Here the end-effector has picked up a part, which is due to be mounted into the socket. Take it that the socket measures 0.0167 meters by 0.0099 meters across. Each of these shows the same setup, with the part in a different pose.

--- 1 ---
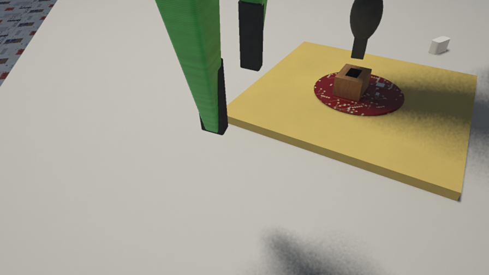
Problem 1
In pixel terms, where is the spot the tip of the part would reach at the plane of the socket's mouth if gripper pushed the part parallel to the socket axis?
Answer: (354, 71)

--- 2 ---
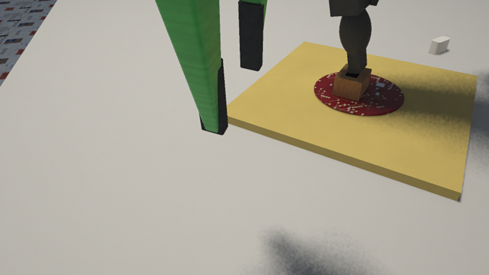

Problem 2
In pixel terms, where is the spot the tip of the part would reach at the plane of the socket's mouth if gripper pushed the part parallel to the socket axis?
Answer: (357, 72)

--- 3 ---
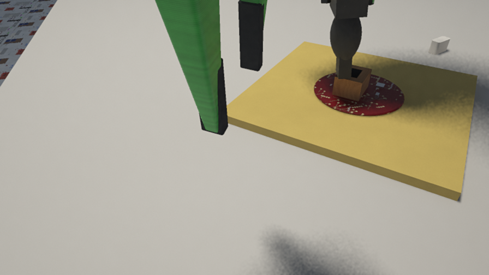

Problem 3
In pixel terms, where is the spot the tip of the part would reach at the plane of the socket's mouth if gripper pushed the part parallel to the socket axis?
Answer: (342, 77)

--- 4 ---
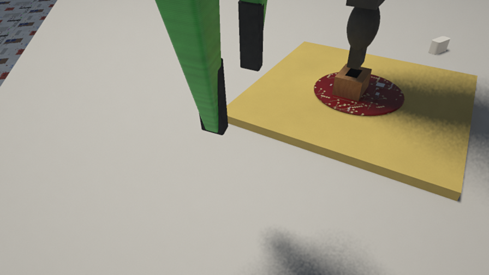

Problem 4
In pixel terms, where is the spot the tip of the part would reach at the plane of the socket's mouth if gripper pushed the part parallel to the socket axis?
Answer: (353, 72)

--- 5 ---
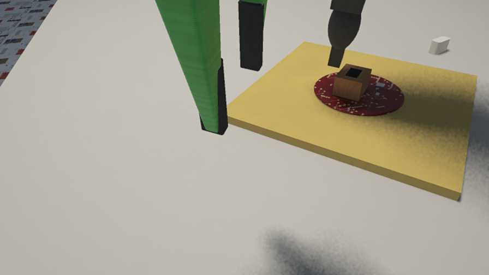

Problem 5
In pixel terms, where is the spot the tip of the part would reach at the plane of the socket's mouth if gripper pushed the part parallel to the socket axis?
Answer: (333, 72)

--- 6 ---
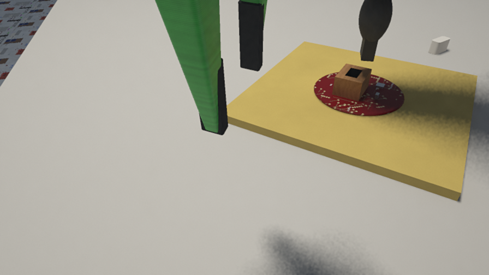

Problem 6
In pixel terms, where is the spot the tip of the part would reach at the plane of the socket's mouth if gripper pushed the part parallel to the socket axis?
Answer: (363, 72)

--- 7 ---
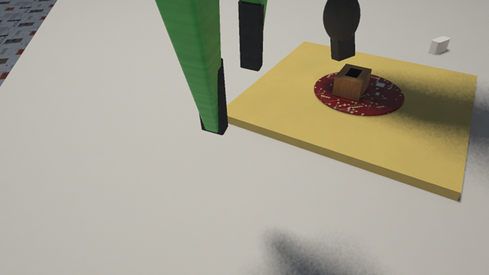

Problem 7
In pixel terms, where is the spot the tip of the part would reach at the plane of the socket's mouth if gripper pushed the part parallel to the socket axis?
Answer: (340, 71)

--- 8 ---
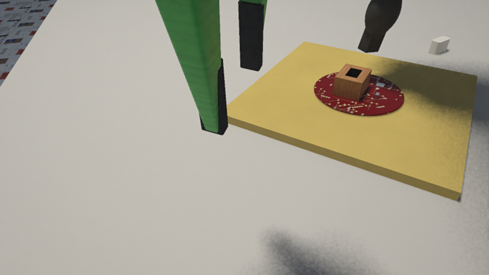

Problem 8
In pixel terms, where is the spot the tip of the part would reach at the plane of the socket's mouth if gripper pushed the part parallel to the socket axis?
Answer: (365, 61)
